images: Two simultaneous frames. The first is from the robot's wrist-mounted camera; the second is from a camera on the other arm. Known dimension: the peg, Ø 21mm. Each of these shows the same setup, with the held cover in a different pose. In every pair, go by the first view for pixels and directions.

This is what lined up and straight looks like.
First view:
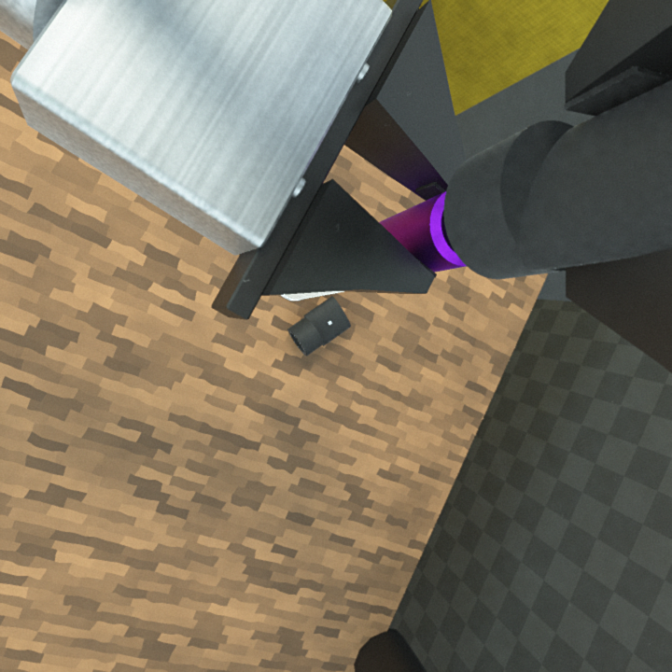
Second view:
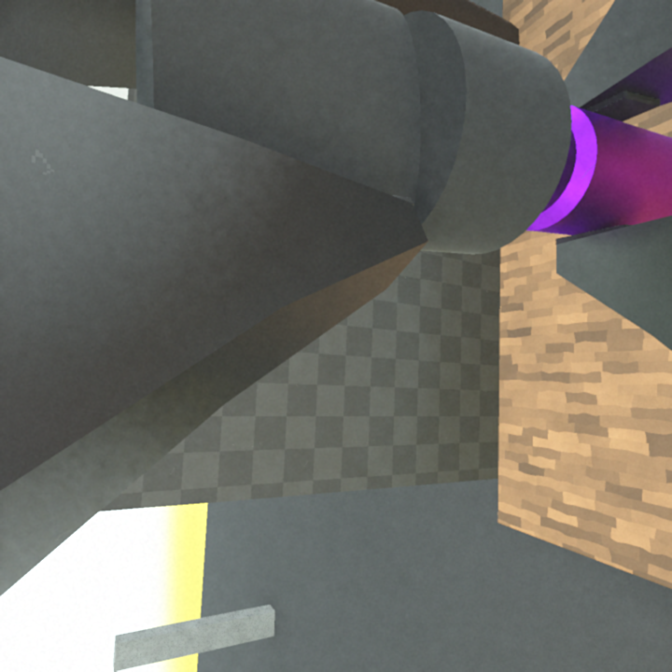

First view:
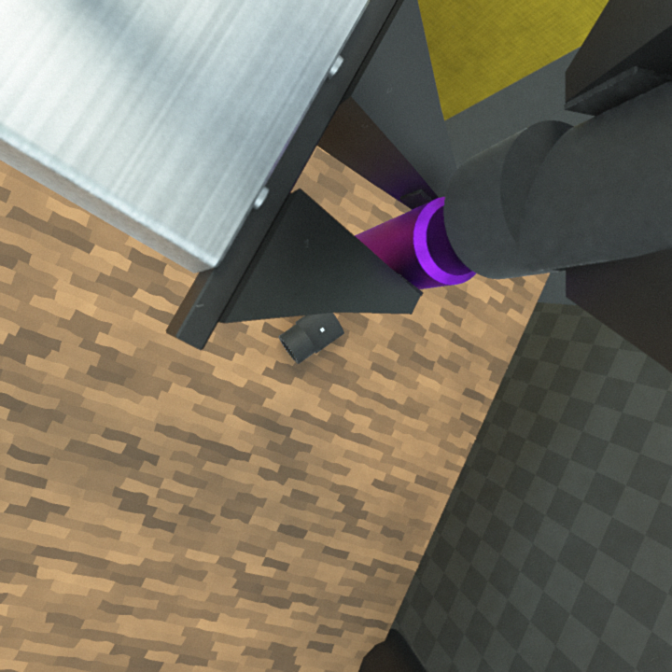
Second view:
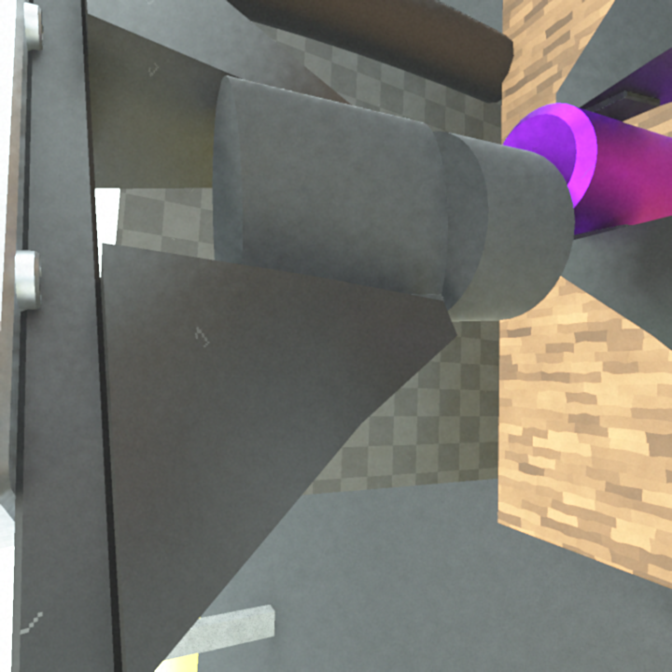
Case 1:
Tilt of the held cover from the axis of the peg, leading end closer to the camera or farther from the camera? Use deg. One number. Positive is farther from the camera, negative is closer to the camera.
0

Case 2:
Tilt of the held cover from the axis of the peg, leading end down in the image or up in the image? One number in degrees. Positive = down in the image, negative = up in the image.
0
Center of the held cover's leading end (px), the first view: [496, 216]
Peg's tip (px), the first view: [456, 239]
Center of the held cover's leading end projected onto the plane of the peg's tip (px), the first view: [495, 216]

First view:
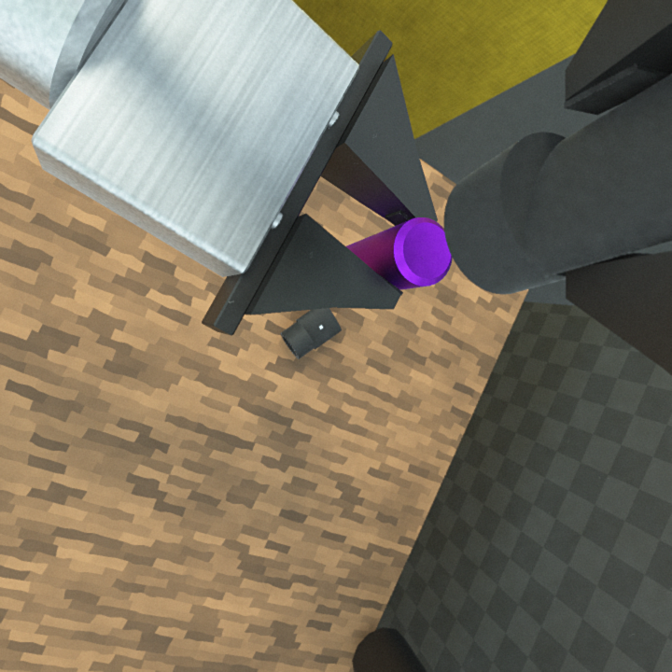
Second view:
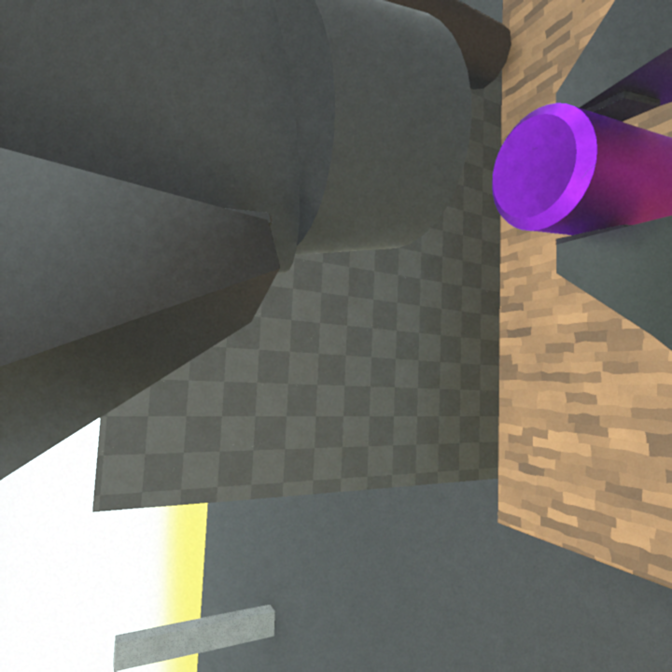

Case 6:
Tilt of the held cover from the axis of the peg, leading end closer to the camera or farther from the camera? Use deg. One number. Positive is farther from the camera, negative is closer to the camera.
-2

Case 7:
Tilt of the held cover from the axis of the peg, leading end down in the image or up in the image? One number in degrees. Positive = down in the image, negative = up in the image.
7
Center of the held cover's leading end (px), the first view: [495, 232]
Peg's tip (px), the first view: [427, 250]
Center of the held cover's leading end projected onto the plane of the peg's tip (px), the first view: [428, 250]

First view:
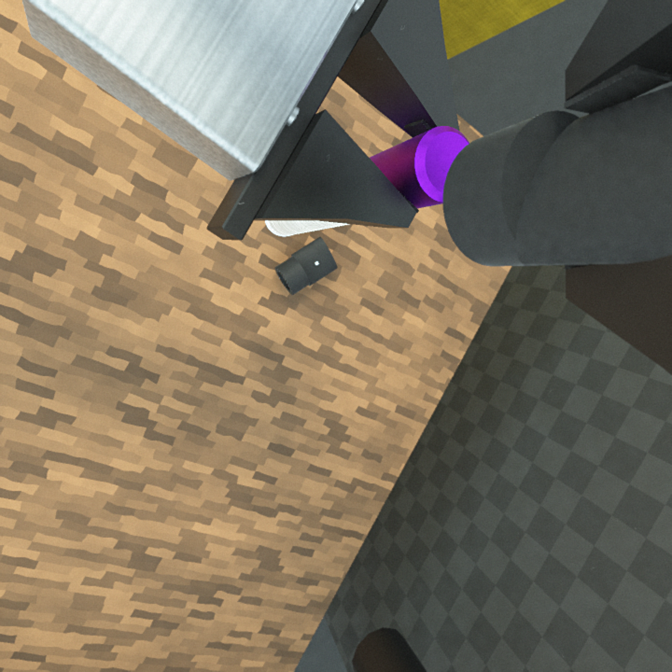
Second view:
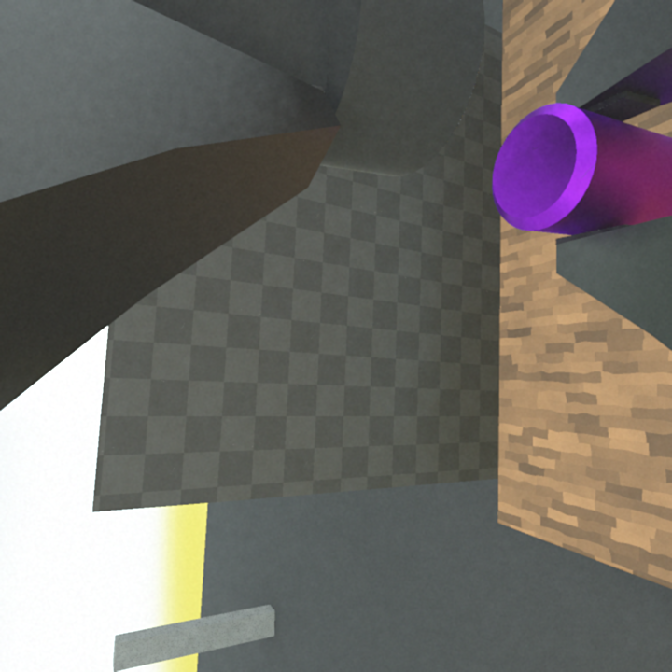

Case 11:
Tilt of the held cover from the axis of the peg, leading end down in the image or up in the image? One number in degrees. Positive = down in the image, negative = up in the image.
1
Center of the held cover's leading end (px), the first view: [494, 202]
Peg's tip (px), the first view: [450, 163]
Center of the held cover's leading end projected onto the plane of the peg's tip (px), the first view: [440, 211]
